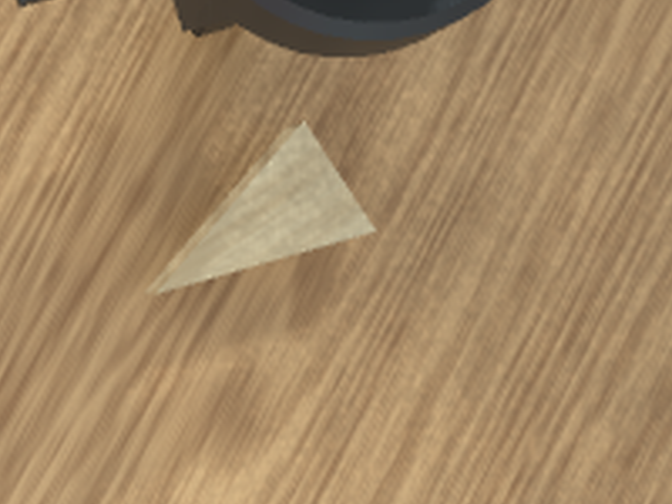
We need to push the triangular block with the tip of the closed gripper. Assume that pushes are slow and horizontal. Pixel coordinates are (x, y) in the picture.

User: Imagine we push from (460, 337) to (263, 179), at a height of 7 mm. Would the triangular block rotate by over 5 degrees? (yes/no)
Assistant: yes
